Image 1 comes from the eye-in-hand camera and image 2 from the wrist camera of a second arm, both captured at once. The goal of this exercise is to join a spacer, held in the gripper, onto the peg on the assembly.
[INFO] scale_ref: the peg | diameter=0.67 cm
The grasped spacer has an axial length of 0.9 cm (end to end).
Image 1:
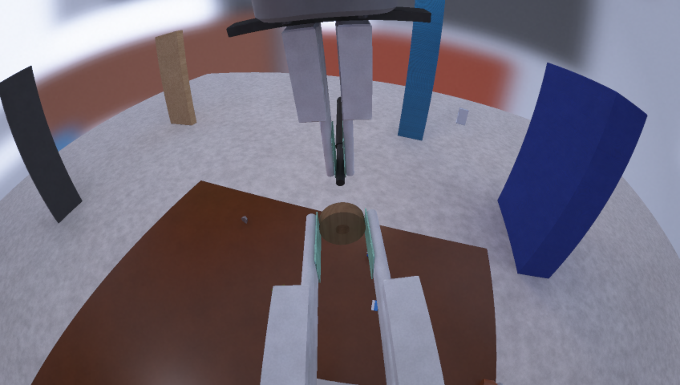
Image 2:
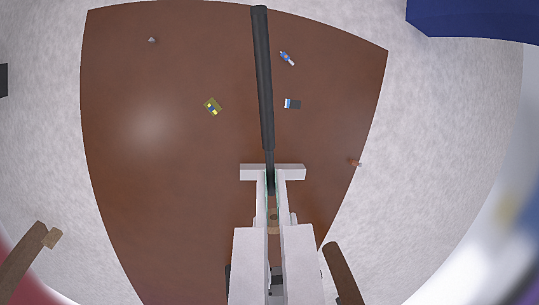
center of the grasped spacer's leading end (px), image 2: (274, 216)
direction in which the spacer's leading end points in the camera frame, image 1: [0.00, -0.60, 0.80]
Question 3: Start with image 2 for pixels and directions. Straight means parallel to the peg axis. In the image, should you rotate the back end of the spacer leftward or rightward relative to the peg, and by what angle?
Leftward, 4°
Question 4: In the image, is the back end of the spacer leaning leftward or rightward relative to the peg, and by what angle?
Rightward, 4°
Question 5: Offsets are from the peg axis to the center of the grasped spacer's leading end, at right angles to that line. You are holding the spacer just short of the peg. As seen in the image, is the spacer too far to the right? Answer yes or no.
Yes
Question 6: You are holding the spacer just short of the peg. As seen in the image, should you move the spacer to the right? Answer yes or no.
No
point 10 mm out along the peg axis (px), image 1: (340, 192)
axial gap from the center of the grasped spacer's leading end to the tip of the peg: 33.0 mm
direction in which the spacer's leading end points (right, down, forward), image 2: [-0.15, -0.91, -0.38]
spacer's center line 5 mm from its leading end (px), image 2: (274, 220)
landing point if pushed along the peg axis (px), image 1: (342, 183)
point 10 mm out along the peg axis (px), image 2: (272, 201)
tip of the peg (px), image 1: (340, 182)
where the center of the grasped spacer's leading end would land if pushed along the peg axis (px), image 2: (273, 192)
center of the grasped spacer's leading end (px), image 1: (341, 219)
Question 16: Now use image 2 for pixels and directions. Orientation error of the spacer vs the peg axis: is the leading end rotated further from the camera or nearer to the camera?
further
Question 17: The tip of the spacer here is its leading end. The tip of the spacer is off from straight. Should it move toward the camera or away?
toward
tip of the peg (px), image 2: (271, 193)
